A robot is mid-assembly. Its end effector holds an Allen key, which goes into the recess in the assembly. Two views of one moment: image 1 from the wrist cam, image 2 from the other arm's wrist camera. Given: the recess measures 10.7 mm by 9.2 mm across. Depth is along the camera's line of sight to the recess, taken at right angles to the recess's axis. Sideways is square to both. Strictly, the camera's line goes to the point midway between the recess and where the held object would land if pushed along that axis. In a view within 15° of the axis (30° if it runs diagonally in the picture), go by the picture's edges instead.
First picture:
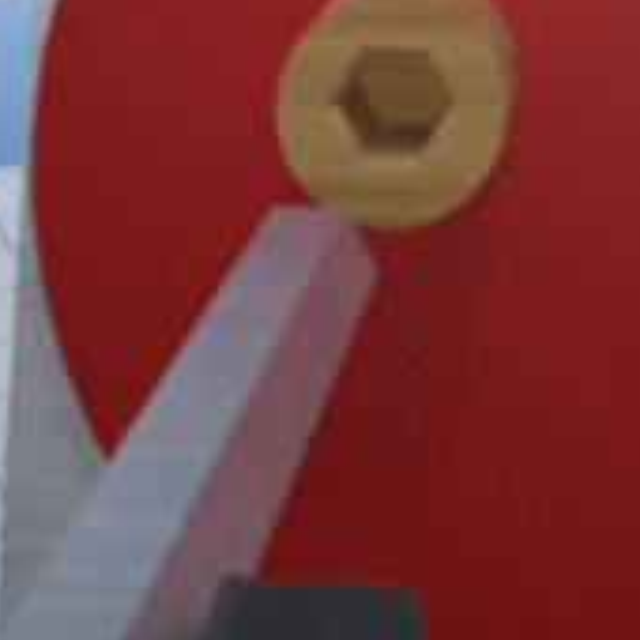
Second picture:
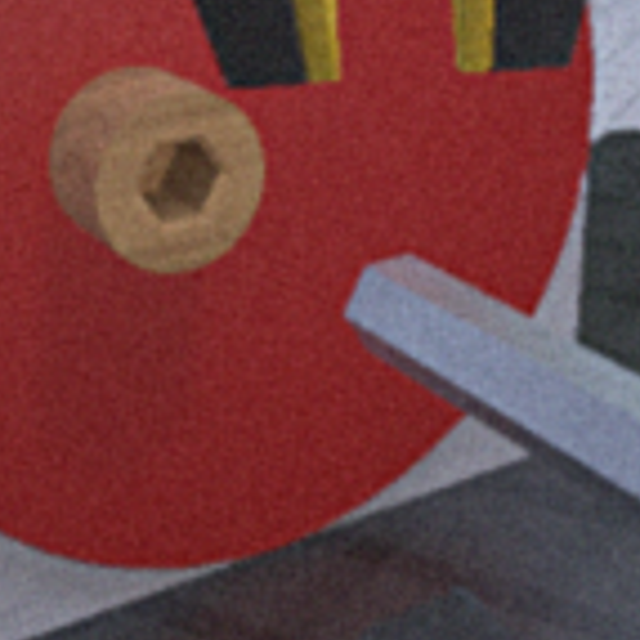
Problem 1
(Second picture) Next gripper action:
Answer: It's lined up and straight, so guide it straight in.
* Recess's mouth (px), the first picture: (391, 108)
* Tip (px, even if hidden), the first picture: (308, 268)
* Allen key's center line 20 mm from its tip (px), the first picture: (241, 395)
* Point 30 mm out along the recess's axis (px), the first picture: (335, 217)
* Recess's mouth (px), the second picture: (182, 183)
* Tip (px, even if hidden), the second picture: (384, 300)
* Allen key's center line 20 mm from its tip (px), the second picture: (518, 378)
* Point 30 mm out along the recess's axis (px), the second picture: (323, 265)
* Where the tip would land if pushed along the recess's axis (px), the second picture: (182, 183)
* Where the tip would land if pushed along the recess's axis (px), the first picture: (392, 107)
